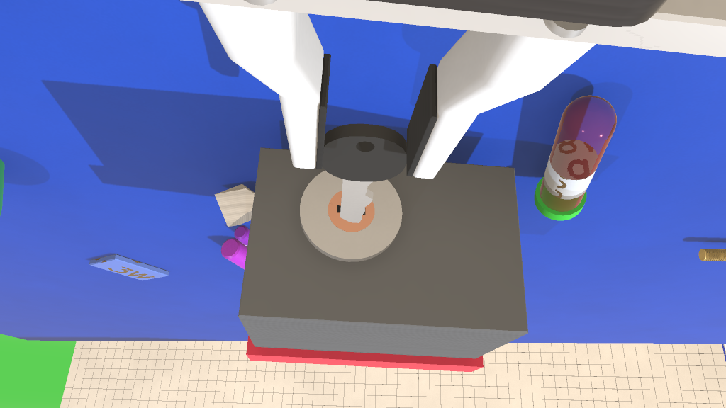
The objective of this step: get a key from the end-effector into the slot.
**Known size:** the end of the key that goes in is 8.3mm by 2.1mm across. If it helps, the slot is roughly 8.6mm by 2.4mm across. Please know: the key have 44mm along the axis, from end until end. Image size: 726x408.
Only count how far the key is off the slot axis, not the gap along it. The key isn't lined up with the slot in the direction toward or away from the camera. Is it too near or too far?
Too near
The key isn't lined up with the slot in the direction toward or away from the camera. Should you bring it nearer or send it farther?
Farther
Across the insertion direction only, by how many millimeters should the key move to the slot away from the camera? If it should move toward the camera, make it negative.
+8 mm
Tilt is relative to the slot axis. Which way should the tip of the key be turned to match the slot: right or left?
Left
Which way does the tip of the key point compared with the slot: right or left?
Right
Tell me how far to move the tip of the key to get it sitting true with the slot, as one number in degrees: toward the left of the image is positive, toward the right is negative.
2°
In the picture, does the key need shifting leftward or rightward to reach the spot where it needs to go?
It needs shifting leftward.
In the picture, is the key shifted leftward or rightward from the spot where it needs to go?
It's shifted rightward.
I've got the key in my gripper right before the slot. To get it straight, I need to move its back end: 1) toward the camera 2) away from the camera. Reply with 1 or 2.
1
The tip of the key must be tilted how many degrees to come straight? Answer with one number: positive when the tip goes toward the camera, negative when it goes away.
-2°
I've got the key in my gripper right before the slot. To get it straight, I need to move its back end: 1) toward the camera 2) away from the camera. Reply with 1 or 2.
1
